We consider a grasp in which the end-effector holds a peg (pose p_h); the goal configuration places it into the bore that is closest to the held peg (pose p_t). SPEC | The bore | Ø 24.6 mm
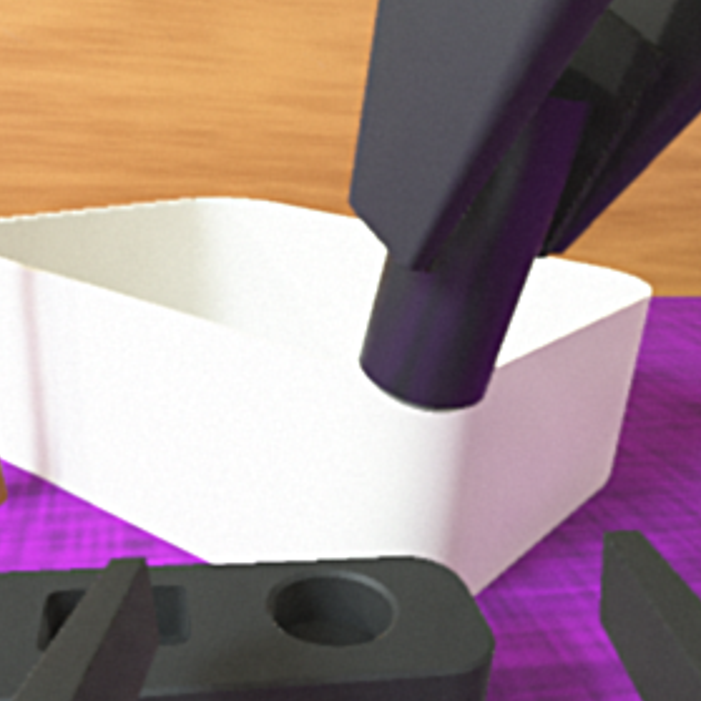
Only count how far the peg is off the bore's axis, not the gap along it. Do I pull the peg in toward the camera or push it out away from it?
Pull it in toward the camera, 6.3 mm.
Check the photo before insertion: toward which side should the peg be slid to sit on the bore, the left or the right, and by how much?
The left, 12.4 mm
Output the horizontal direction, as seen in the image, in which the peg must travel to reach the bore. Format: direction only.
left
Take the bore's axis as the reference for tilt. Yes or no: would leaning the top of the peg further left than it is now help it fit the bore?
yes
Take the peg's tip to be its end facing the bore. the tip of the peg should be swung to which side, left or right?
right
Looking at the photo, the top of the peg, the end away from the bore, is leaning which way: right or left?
right
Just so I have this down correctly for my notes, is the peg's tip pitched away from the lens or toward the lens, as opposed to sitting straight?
Away
